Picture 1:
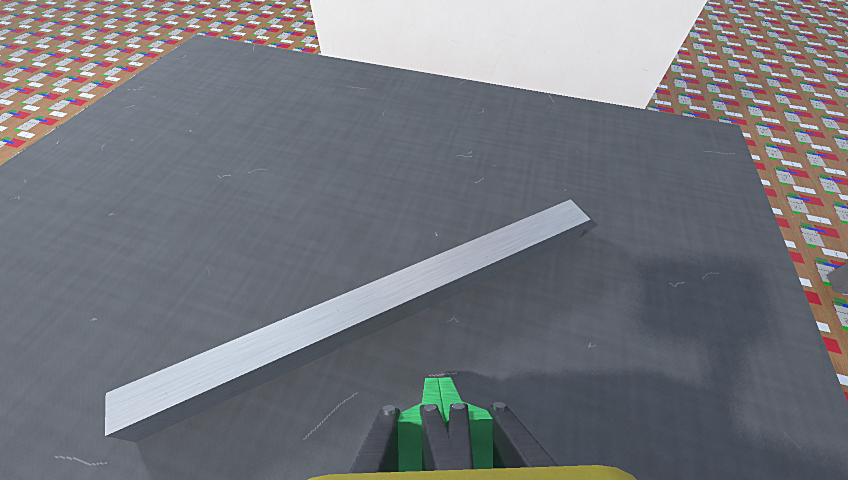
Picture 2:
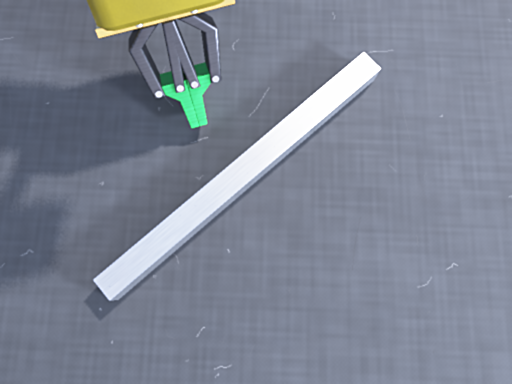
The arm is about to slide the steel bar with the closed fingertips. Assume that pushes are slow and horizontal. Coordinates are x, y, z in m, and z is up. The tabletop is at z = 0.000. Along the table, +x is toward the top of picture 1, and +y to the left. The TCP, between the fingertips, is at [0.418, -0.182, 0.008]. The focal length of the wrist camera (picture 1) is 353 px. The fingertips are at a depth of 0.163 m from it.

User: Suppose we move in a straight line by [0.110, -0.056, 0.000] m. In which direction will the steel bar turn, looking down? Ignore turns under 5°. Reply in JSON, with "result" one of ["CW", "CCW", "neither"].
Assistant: {"result": "CCW"}

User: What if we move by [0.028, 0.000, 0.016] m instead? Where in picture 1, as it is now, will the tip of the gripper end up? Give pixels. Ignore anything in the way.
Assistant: [438, 329]

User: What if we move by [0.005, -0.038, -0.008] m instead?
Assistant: [515, 394]
